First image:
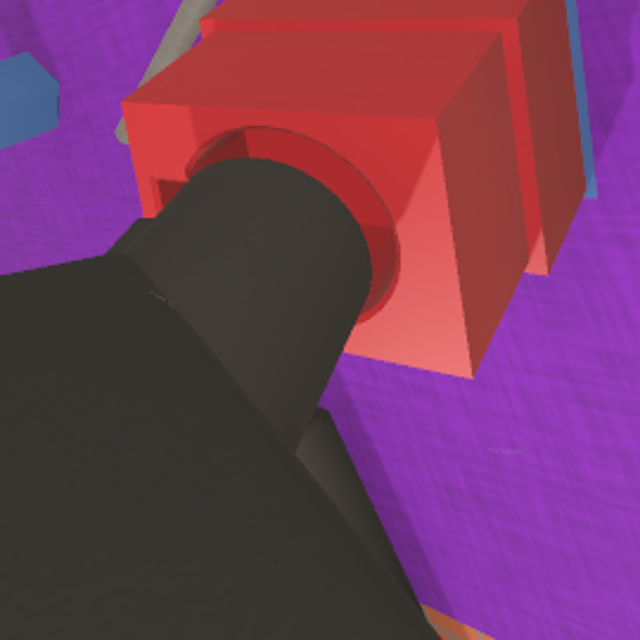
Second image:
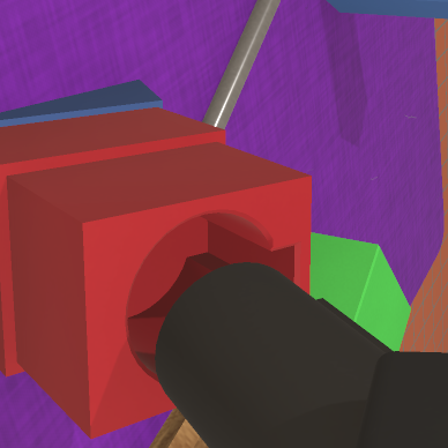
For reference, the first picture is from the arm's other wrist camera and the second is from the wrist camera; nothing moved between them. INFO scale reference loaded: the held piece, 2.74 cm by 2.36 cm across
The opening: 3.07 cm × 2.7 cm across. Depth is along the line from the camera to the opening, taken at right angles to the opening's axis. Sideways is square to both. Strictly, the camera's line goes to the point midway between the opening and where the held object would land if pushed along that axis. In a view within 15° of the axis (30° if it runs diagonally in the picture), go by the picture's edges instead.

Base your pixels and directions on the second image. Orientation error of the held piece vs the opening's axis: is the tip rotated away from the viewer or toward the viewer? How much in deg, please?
3° away
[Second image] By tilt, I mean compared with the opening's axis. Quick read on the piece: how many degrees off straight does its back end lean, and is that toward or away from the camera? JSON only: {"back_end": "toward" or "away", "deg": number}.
{"back_end": "toward", "deg": 3}
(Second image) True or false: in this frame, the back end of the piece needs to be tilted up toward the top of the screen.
True
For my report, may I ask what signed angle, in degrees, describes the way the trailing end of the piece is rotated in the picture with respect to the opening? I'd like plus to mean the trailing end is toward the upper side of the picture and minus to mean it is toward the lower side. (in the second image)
-7°
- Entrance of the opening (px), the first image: (282, 229)
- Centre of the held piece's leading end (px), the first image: (268, 246)
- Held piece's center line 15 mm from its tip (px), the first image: (227, 307)
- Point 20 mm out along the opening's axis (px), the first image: (212, 312)
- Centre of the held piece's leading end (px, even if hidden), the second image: (227, 335)
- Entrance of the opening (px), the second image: (208, 299)
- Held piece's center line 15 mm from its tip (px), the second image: (279, 385)
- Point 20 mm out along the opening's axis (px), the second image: (287, 347)
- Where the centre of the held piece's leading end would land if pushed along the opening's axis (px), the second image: (198, 315)
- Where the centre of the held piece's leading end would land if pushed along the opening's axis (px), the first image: (294, 215)
